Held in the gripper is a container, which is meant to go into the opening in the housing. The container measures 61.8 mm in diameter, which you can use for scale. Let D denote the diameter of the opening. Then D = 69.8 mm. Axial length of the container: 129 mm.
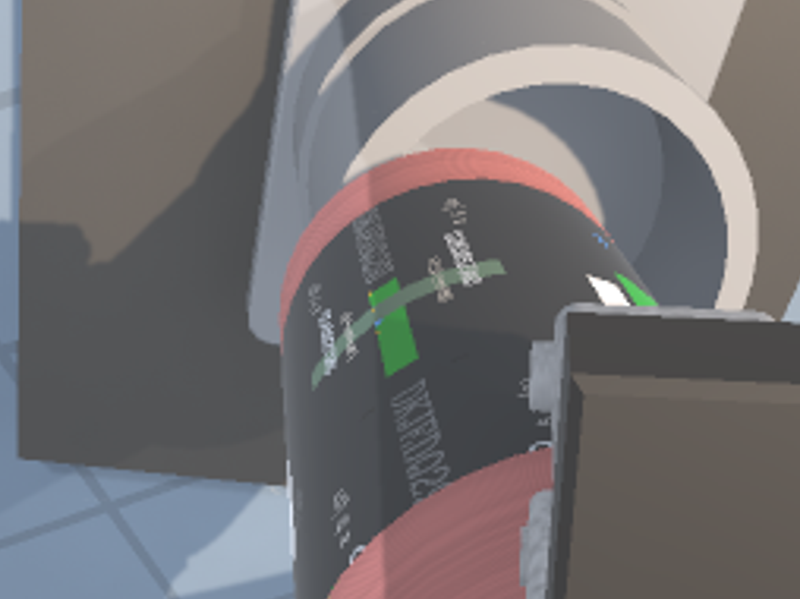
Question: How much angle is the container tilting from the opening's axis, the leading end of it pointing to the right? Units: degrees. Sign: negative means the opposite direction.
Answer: -1
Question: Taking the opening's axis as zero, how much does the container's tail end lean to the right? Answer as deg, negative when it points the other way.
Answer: 1
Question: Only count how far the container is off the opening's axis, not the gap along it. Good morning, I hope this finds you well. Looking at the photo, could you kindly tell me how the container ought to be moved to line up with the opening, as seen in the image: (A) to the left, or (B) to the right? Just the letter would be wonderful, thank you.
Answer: B
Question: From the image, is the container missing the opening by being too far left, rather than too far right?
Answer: Yes
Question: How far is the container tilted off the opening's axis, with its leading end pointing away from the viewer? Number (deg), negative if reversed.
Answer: 3
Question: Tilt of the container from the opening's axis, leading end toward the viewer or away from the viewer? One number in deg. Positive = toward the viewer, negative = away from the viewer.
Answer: -3
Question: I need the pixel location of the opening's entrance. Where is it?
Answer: (546, 280)
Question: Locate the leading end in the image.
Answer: (453, 316)
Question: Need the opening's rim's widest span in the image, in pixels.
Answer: 385 px
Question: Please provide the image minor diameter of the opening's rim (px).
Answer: 340 px
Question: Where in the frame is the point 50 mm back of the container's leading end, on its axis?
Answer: (505, 464)
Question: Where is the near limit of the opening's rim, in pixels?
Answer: (481, 99)
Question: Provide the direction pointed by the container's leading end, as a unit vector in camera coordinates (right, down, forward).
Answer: [-0.21, -0.58, 0.79]
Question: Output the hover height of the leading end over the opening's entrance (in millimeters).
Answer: 1.8 mm
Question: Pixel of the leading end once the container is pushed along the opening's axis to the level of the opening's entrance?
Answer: (451, 311)
